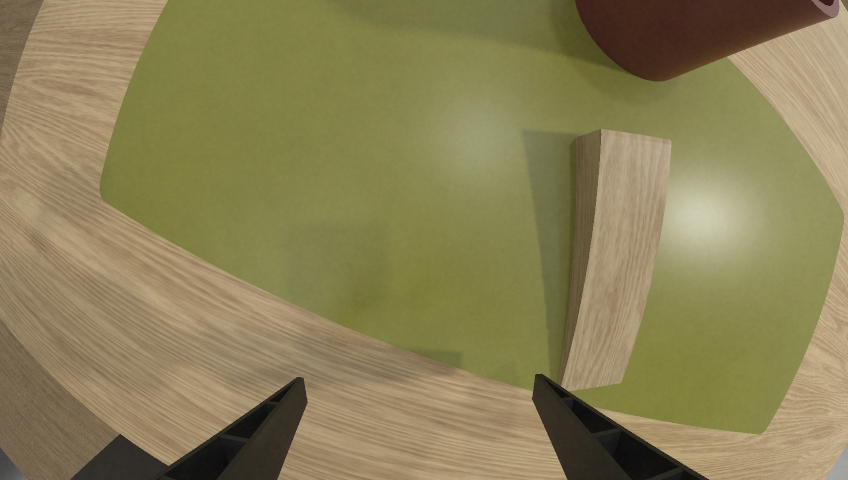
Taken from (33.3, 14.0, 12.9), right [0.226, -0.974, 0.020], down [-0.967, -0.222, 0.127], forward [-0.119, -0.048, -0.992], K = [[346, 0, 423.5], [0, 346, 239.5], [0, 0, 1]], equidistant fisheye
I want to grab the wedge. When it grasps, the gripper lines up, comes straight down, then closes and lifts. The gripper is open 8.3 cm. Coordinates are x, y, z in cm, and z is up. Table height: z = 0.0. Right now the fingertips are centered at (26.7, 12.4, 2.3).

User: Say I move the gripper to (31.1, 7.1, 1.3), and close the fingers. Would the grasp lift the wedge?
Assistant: No.

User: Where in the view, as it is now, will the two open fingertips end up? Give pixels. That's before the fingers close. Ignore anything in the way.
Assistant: (475, 304) and (662, 291)
